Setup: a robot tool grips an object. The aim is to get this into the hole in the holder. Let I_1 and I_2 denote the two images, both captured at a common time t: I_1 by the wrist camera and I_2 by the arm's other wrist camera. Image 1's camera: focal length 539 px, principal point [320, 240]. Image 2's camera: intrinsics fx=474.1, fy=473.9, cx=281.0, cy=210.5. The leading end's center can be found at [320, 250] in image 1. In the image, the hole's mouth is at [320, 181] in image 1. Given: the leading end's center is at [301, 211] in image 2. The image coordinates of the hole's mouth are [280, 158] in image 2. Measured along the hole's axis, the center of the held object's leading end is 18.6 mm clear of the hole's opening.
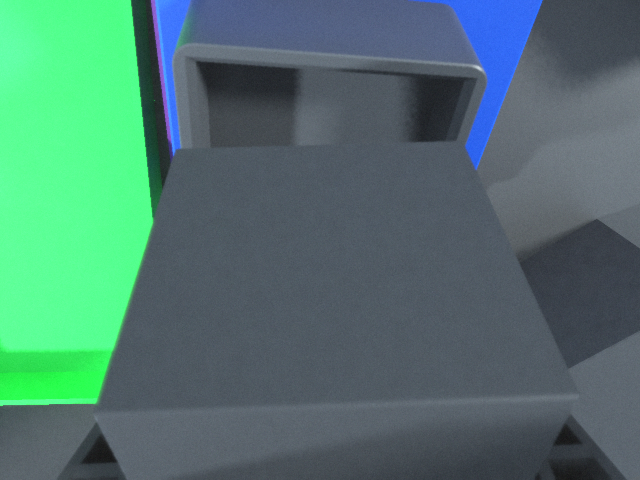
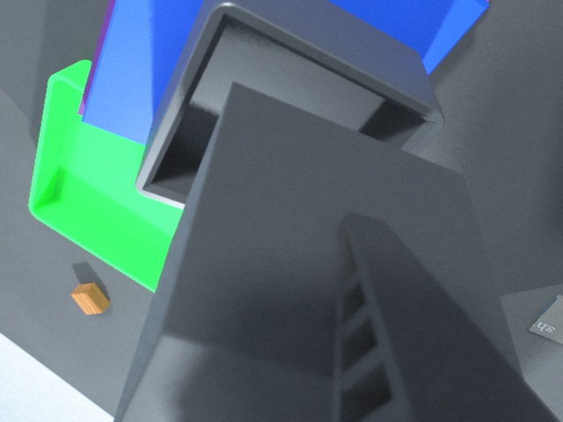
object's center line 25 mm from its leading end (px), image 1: [325, 330]
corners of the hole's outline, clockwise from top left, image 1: [194, 65], [466, 85], [408, 262], [208, 254]
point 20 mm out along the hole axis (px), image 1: [323, 236]
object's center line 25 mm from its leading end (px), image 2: [296, 286]
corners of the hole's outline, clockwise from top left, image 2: [228, 23], [428, 124], [313, 245], [149, 187]
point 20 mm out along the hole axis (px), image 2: [280, 207]
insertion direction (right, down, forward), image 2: [-0.01, -0.73, 0.68]
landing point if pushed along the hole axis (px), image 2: [299, 165]
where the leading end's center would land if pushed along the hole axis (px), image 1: [318, 199]

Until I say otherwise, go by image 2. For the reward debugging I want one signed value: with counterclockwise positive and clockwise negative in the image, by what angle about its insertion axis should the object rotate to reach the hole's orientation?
-6.1°

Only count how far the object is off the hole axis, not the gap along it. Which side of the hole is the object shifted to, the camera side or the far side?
The far side, 3.2 mm.

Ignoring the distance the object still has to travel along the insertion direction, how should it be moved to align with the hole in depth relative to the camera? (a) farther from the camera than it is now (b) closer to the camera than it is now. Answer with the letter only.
b

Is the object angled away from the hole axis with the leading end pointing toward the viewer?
no

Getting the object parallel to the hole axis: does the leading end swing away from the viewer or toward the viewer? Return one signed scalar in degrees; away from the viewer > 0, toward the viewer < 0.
-2.2

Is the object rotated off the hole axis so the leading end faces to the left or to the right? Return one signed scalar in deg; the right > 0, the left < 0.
4.7

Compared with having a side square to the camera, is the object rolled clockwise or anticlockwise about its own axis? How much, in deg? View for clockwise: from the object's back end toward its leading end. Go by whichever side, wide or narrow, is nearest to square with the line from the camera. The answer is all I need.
21.9 degrees clockwise
